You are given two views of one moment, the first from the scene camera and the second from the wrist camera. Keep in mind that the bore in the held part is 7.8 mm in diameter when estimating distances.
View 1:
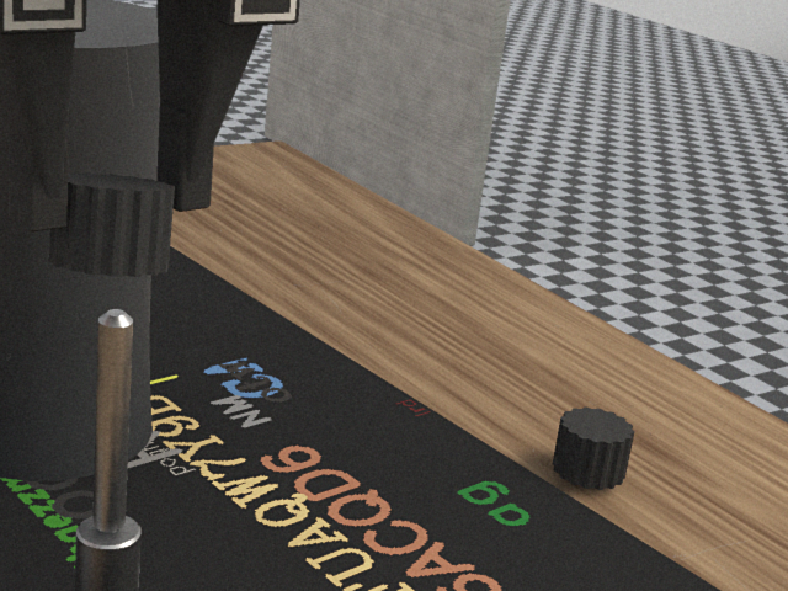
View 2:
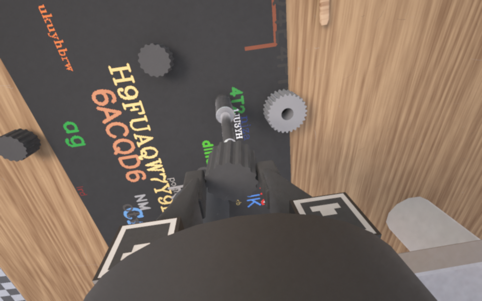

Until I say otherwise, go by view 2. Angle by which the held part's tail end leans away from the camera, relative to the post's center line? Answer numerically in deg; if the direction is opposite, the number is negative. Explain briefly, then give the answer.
If it were straight, the held part would be seen about 29° from end-on
It's seen about 38° from end-on
Its tail end leans 38 - 29 = 9° away from the camera, so its leading end points towards the camera
Answer: +9

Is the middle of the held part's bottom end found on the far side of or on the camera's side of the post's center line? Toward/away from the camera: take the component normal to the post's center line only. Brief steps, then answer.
View 2: leading end at (232, 159), post at (230, 145)
View 1: leading end at (109, 264), post at (116, 312)
Let g be the gap along the axis, d the offset away from view 2's camera, and s the offset to the right in view 2
s ≈ 0.1 mm
In view 2 it looks 7.5 mm out along the axis: 0.43 g + 0.9 d = 7.5
In view 1 it looks 10.5 mm out along the axis: 0.91 g + 0.35 d - 0.2 s = 10.5
Solving: g = 10.2 mm, d = 3.4 mm
Answer: far side
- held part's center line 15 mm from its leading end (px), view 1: (113, 196)
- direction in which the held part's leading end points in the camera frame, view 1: [-0.11, 0.98, 0.19]
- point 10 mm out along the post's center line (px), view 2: (231, 153)
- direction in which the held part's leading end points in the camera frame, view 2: [0.00, -0.58, 0.81]
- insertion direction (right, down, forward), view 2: [-0.11, -0.44, 0.89]
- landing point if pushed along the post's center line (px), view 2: (231, 151)
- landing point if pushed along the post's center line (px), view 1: (107, 307)
